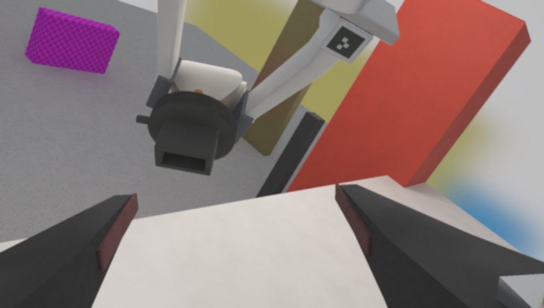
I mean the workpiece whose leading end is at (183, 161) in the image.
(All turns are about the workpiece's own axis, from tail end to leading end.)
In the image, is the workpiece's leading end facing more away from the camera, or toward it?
toward

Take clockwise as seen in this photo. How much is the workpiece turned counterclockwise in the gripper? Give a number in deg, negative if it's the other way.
19
